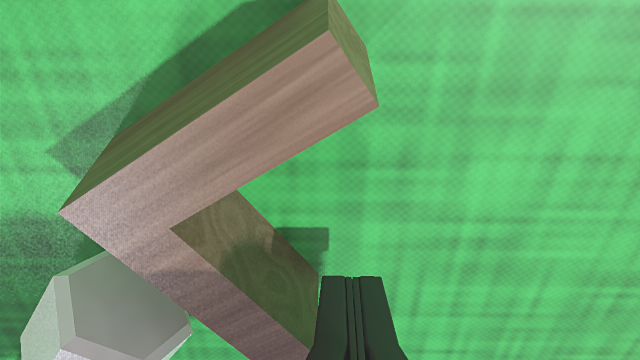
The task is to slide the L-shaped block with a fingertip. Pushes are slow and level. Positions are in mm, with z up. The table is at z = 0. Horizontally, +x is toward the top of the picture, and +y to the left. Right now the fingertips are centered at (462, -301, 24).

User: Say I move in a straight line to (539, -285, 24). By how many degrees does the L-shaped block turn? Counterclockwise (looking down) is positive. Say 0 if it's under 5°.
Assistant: 29

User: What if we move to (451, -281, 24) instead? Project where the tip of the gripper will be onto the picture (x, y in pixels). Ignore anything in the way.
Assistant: (279, 315)

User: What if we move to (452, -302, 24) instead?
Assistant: (352, 311)
